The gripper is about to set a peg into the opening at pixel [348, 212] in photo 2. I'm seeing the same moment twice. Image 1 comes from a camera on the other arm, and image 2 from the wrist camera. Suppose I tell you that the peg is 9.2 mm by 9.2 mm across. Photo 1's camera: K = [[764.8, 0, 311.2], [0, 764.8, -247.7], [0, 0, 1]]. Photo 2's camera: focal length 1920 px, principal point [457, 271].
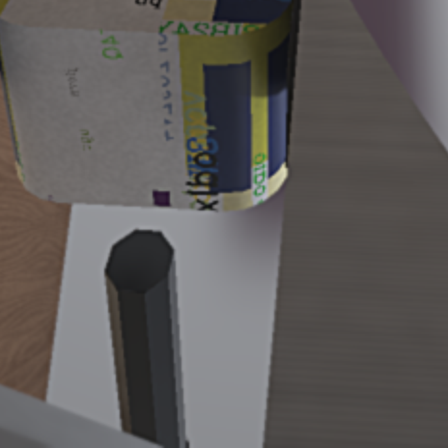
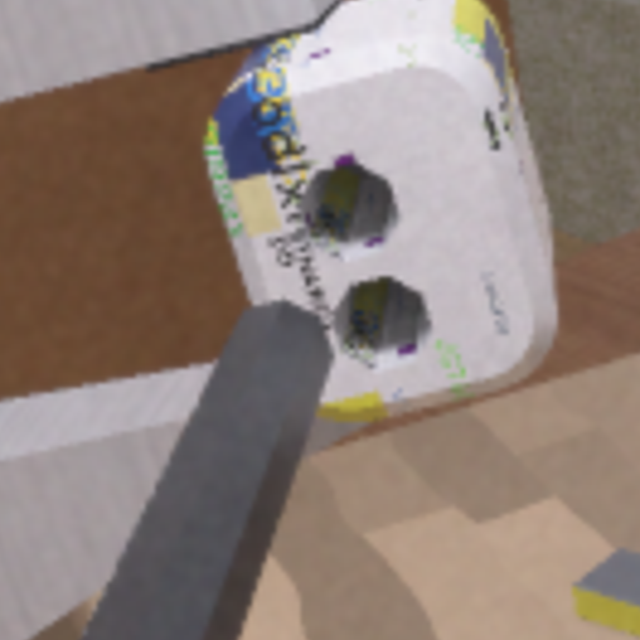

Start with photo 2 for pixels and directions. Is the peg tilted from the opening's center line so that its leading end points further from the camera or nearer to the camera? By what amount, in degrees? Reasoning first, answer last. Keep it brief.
If it were straight, the peg would be seen about 22° from end-on
It's seen about 23° from end-on
Its back end leans 23 - 22 = 1° further from the camera, so its leading end points nearer to the camera
So: nearer, 1°
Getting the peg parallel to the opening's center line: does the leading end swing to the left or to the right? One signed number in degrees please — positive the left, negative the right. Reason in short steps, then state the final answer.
Leading end at [280, 349]
50 mm back along its center line: [165, 625]
If it were straight, that would be at [194, 621]
The difference has a component of 26.2 px to the left
At about 15.44 px/mm, that's 26.2 / 15.44 = 1.7 mm
Its back end leans asin(1.7 / 50) = 2° that way, so its leading end points to the right
So: 2
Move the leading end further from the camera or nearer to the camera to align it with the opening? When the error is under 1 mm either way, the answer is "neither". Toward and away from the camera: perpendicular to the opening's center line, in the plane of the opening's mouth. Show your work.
Photo 2: leading end at [280, 349], opening at [348, 212]
Photo 1: leading end at [139, 258], opening at [189, 138]
Let g be the gap along the axis, d the offset away from photo 2's camera, and s the offset to the right in photo 2
s ≈ -2.4 mm
In photo 2 it looks 13.5 mm out along the axis: 0.3 g + 0.95 d + 0.02 s = 13.5
In photo 1 it looks 14.4 mm out along the axis: 0.65 g + 0.25 d - 0.72 s = 14.4
Solving: g = 15.9 mm, d = 9.2 mm
So: nearer
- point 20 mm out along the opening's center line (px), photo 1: [194, 233]
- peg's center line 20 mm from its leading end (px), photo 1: [147, 350]
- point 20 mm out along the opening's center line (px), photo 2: [330, 278]
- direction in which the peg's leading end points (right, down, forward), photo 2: [0.06, -0.32, 0.94]
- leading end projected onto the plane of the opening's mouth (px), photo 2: [299, 291]
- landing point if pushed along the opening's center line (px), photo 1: [131, 180]
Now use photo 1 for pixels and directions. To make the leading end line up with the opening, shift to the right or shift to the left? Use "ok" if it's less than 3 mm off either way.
right
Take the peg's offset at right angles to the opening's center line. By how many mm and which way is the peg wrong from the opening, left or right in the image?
8.2 mm left
